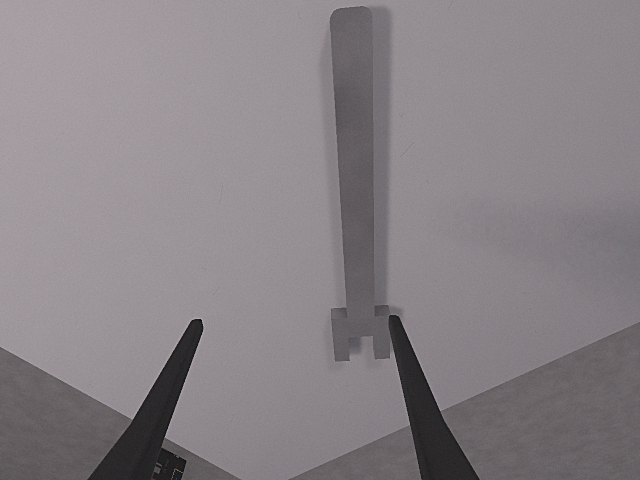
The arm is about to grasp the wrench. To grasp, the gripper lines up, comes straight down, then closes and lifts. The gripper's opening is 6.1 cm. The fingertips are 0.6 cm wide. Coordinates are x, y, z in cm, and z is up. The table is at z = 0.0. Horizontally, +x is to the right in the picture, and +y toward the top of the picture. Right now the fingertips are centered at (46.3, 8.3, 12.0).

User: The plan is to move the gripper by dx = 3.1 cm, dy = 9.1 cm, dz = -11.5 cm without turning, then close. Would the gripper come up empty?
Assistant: Yes.

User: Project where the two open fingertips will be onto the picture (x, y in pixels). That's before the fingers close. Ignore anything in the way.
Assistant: (303, 5) and (434, 1)

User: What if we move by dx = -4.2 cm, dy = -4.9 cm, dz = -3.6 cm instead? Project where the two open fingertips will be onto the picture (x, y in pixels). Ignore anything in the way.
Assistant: (152, 346) and (279, 344)

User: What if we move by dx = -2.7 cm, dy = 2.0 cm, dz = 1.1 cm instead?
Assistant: (80, 299) and (302, 294)

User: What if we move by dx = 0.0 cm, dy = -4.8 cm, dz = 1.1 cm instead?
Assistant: (215, 440) and (381, 438)

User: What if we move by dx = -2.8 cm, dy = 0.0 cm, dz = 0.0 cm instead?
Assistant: (117, 323) and (302, 320)

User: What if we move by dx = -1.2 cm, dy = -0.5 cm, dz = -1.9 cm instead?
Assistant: (185, 296) and (346, 293)

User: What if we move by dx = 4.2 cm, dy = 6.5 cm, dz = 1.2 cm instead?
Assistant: (334, 135) and (626, 127)
